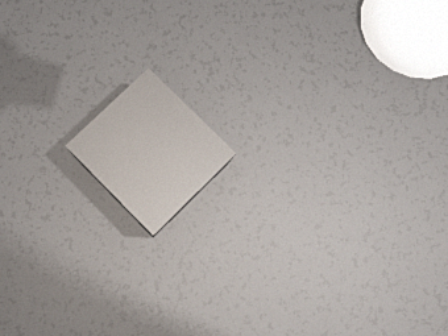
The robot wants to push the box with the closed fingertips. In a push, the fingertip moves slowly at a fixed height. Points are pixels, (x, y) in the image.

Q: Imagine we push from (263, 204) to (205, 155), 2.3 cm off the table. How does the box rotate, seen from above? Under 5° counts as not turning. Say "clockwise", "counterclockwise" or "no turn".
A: counterclockwise
